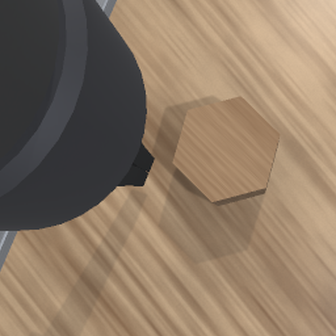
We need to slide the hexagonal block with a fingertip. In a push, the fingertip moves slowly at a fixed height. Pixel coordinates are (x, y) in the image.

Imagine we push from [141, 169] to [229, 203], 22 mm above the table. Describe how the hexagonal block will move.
It slides, and turns counterclockwise by about 45° (seen from above).
